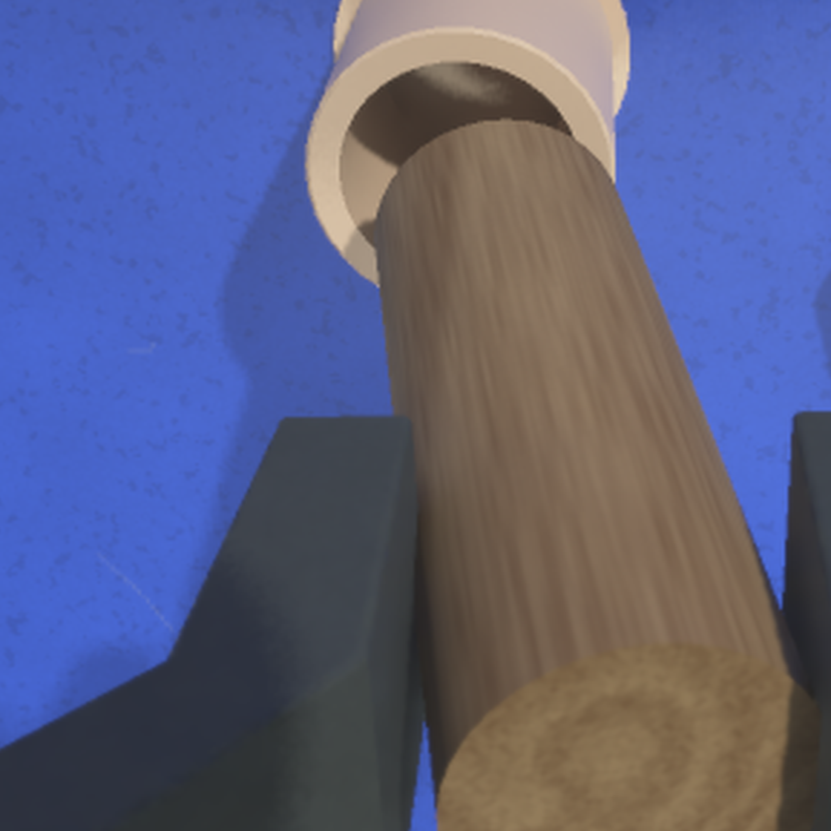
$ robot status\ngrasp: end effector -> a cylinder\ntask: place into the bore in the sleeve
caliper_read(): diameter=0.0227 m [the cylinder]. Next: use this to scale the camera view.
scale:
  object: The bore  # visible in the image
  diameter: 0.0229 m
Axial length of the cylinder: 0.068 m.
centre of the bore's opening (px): (461, 176)
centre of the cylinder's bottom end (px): (500, 234)
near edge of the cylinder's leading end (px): (518, 120)
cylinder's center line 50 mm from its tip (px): (588, 592)
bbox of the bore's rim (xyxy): [339, 61, 582, 284]
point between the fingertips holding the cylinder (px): (603, 556)
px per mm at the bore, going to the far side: 9.7
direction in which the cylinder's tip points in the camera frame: [-0.19, -0.50, 0.85]
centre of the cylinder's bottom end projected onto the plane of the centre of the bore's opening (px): (505, 196)
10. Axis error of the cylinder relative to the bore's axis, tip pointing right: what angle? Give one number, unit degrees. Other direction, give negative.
-10
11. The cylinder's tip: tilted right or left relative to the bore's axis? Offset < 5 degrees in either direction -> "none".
left
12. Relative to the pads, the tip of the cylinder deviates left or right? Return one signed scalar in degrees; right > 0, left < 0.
-9
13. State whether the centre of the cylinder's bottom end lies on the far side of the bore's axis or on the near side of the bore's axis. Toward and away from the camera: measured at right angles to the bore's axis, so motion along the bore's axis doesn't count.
far side
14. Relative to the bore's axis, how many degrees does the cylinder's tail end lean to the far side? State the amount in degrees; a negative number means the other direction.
1
